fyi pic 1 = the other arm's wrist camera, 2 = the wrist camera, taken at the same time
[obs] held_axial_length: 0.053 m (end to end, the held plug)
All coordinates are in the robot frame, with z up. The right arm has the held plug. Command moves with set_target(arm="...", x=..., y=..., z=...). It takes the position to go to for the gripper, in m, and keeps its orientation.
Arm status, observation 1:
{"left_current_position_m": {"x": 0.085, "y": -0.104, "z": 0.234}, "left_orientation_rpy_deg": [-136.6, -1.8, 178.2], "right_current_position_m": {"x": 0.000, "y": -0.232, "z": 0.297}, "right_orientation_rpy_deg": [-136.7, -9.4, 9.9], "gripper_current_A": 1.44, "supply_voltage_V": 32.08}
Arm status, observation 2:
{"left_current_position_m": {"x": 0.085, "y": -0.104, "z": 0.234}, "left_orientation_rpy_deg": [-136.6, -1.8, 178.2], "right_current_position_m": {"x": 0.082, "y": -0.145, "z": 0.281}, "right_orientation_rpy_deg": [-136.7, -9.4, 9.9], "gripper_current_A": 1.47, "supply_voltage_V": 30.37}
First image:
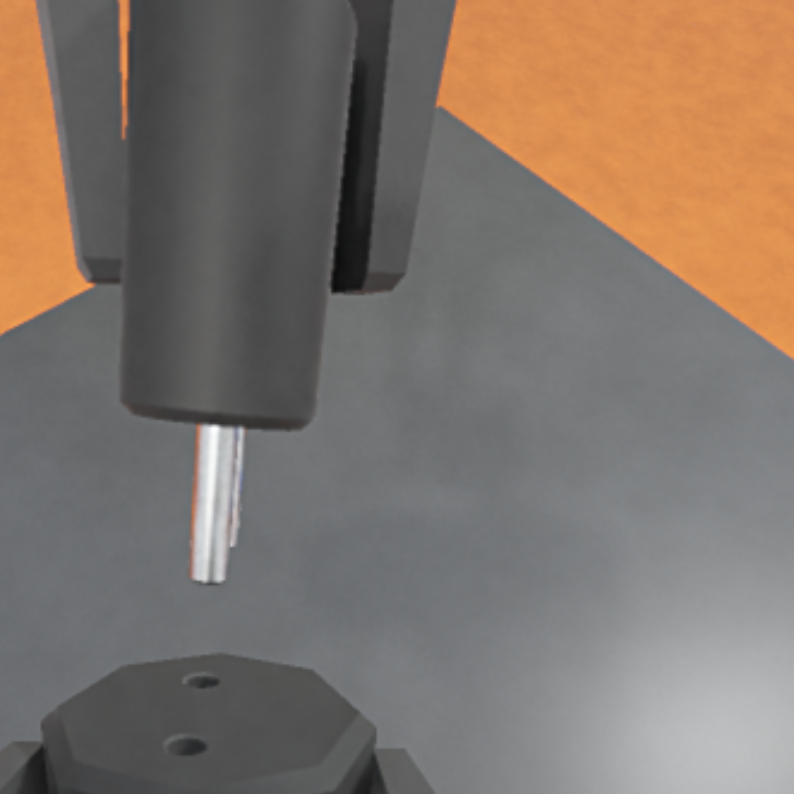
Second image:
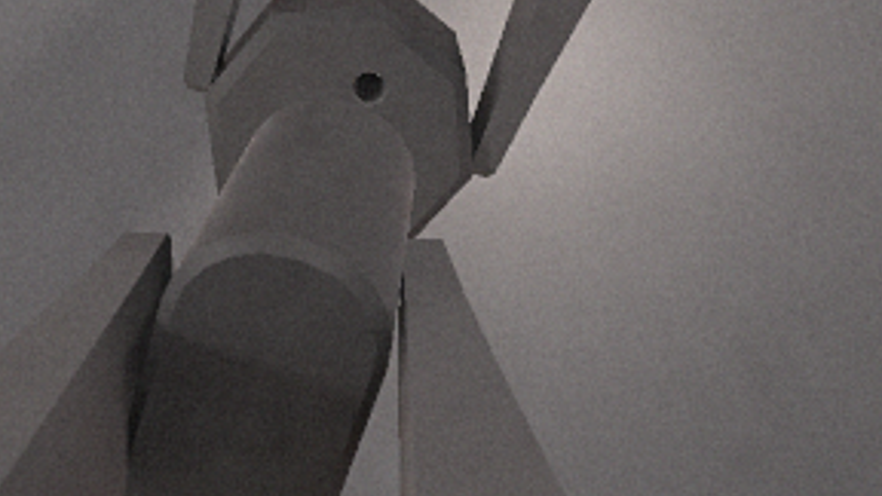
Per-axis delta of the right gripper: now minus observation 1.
{"x": 0.082, "y": 0.087, "z": -0.016}
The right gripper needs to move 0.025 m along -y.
set_target(arm="right", x=0.082, y=-0.170, z=0.281)
